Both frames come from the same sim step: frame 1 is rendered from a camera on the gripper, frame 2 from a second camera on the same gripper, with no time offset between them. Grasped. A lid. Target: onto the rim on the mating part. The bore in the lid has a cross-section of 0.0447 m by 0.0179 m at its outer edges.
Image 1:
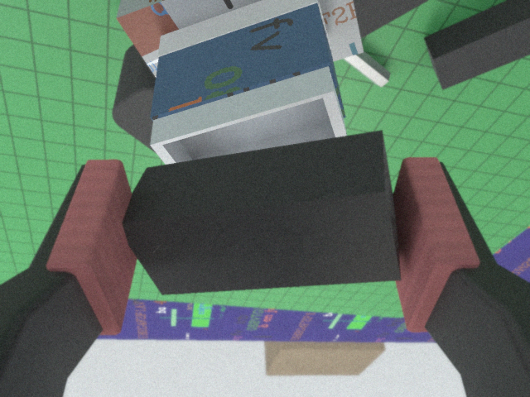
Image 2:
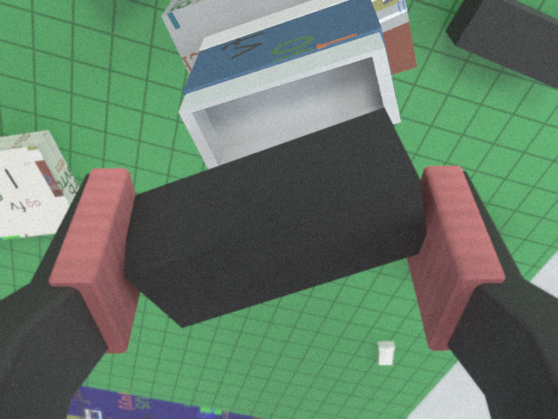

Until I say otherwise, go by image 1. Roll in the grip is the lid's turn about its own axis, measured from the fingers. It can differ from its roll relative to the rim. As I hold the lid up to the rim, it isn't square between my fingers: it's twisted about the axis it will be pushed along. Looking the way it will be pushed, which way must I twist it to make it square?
Clockwise
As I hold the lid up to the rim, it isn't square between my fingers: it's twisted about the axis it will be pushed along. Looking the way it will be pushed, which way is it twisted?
Counterclockwise
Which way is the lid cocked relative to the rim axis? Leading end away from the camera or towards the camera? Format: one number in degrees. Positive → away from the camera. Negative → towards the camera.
12
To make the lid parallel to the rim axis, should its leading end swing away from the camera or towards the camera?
towards
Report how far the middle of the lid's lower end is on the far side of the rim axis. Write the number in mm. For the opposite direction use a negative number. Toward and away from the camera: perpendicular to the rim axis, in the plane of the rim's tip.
-5
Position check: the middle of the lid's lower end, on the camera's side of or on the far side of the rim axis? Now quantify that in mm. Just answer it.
5 mm to the camera's side
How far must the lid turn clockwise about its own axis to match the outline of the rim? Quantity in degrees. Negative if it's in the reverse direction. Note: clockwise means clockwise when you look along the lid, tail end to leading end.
-1
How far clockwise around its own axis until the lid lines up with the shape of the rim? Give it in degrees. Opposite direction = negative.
-1
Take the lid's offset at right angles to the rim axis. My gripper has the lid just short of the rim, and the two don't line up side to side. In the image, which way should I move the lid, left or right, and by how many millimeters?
Left, 4 mm
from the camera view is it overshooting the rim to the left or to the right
to the right
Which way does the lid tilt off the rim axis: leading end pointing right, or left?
right
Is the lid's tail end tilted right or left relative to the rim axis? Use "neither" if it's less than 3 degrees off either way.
left
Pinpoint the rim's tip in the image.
[250, 143]
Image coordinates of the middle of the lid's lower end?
[270, 190]
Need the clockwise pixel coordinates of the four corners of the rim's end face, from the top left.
[150, 145], [333, 91], [348, 142], [183, 186]
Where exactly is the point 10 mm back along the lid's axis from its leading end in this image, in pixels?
[262, 224]
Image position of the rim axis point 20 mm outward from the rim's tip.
[253, 213]
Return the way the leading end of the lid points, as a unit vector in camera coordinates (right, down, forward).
[0.16, -0.65, 0.74]
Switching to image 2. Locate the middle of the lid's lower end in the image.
[268, 188]
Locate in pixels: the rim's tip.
[289, 117]
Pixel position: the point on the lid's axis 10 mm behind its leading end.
[278, 230]
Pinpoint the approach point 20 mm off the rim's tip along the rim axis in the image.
[287, 171]
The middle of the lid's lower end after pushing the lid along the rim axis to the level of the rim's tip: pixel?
[273, 138]
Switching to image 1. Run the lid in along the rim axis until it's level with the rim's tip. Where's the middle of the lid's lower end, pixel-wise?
[265, 126]
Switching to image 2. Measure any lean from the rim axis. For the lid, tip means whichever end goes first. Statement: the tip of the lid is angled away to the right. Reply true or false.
false
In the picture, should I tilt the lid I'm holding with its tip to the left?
No
